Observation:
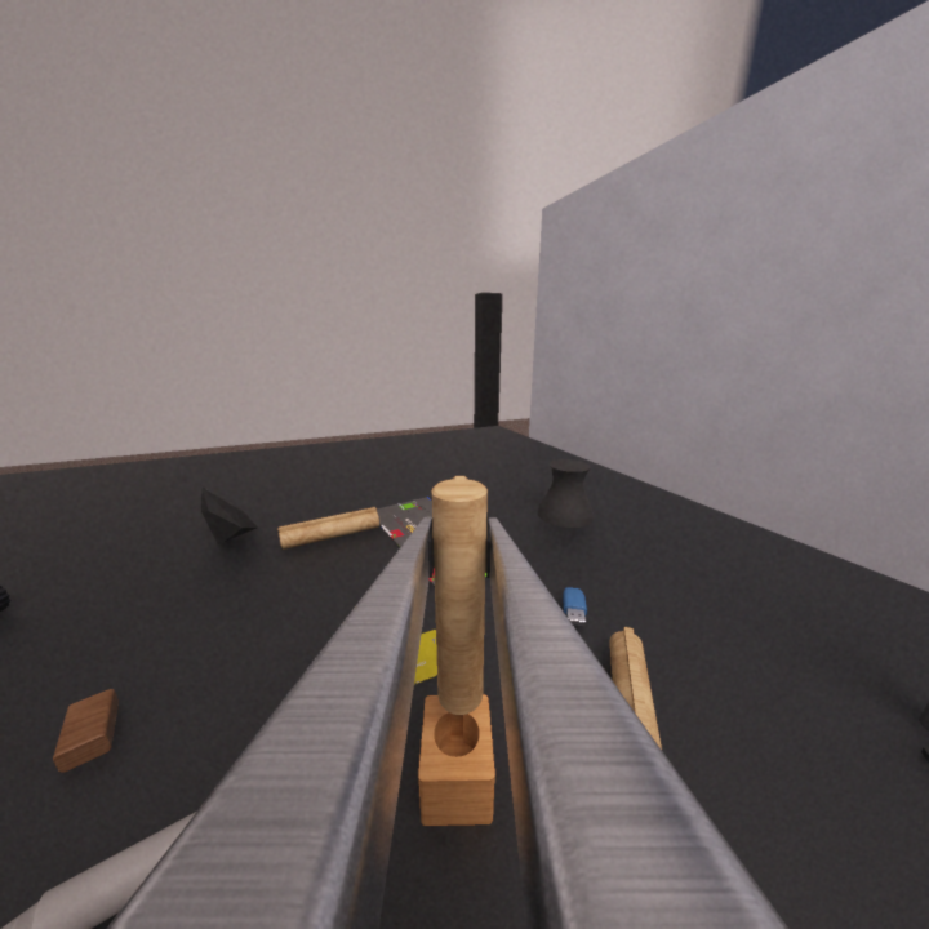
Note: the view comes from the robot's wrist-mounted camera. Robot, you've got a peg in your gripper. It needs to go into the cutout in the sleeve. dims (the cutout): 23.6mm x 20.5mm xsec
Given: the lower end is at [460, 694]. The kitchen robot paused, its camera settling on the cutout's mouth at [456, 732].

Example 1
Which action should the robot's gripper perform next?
Move the peg 2 mm left and 2 mm to the near side. Then push it straight in.
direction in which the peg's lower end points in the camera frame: [0.00, 0.95, 0.31]
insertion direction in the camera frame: [0.00, 0.95, 0.31]
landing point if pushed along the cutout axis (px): [460, 727]
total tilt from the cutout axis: 0°
